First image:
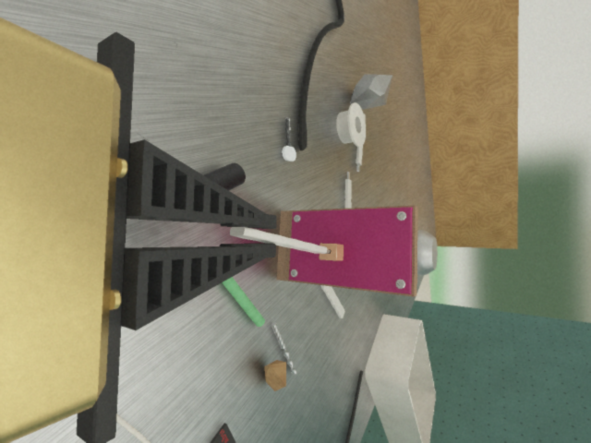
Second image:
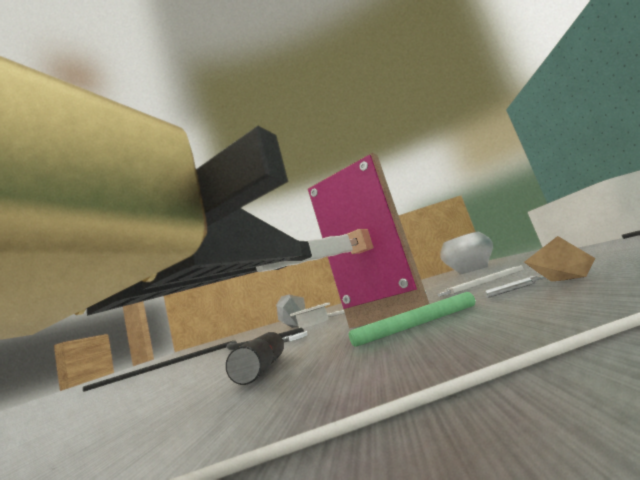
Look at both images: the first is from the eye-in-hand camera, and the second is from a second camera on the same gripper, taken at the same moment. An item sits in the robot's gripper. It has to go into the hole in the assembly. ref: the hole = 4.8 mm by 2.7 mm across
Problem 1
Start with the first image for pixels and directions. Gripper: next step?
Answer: Tilt the item's tail end 5 degrees toward the bottom of the picture and 4 degrees toward the viewer, pivoting on its tip. Then slide it straight in.
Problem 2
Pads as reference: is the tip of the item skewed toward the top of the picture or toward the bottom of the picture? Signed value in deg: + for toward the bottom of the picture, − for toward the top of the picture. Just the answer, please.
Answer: 8
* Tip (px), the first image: (327, 251)
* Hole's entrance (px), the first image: (327, 251)
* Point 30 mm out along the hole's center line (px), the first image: (302, 250)
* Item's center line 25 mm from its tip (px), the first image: (305, 246)
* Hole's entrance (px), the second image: (355, 241)
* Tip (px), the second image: (355, 241)
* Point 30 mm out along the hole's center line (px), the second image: (328, 242)
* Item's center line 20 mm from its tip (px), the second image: (336, 245)
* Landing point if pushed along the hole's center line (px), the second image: (355, 241)
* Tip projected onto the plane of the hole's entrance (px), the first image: (327, 251)
